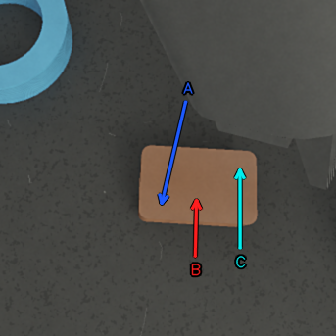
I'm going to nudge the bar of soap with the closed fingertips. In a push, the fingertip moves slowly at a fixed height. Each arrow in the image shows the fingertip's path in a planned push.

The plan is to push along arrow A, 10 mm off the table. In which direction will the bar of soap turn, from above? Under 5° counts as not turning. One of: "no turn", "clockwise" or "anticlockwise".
anticlockwise
